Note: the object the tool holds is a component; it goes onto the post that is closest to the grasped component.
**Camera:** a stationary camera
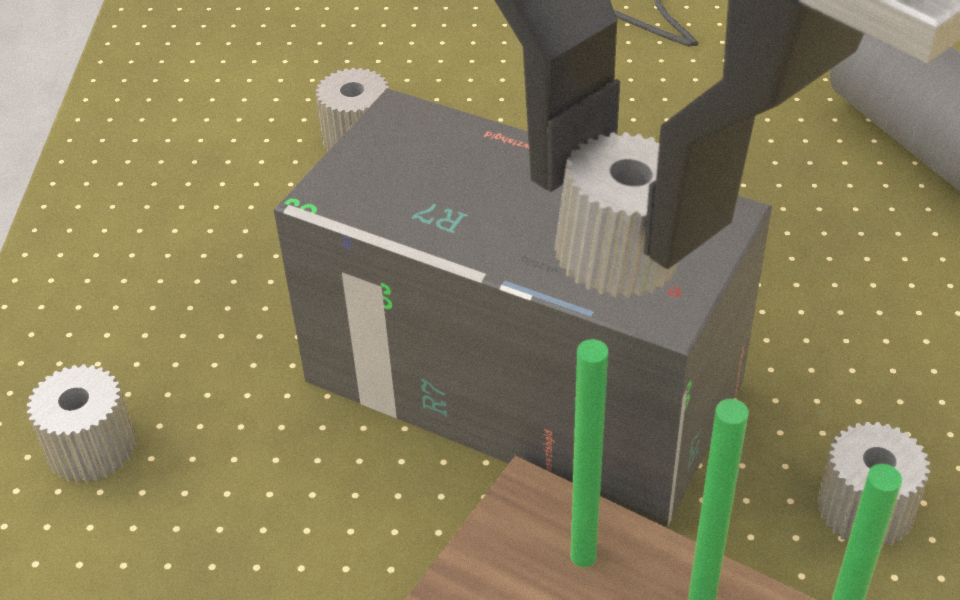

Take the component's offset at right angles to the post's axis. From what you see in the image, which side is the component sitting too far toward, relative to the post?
The right
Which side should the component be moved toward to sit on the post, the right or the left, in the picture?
left
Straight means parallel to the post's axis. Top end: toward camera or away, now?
away
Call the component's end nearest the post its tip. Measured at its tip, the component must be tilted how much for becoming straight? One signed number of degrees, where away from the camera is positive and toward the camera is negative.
+2°
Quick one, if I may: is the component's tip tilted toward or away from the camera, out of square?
Toward
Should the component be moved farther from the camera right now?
No
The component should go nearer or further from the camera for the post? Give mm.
Nearer, 5.1 mm.
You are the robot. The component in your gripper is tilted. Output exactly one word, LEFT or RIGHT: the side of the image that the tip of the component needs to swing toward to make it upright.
RIGHT
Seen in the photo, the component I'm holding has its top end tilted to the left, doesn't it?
No
